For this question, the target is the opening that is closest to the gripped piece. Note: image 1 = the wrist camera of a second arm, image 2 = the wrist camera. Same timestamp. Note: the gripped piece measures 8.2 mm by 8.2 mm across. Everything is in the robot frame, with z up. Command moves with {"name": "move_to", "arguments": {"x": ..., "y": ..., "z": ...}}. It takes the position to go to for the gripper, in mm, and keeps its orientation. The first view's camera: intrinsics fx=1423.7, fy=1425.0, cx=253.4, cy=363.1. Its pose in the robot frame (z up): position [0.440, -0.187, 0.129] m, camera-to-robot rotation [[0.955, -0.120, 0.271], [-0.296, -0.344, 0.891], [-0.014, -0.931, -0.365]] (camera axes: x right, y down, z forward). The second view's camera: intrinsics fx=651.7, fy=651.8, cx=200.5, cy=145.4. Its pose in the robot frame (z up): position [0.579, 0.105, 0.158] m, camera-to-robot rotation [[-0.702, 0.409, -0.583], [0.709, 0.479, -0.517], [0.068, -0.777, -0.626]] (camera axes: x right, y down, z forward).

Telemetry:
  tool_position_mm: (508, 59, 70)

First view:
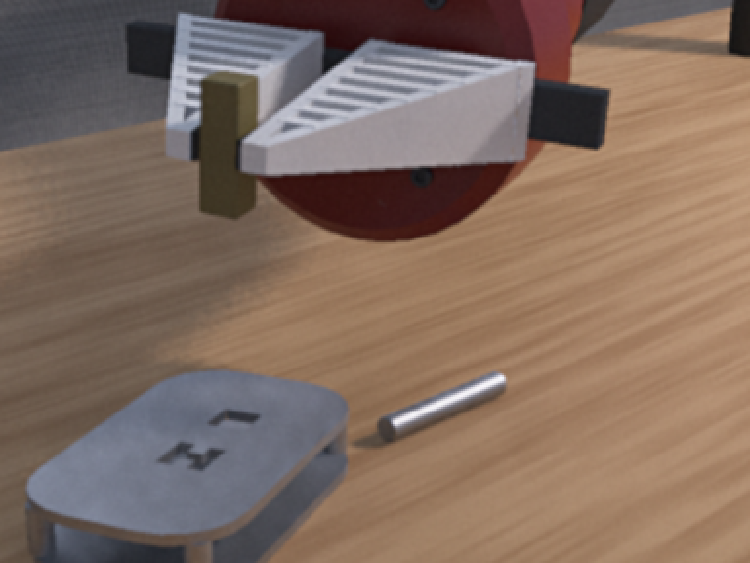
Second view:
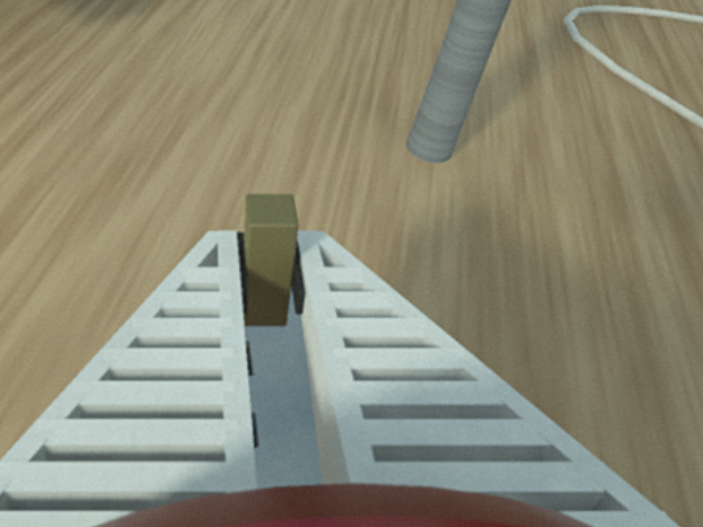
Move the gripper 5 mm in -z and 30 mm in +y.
{"name": "move_to", "arguments": {"x": 508, "y": 89, "z": 65}}
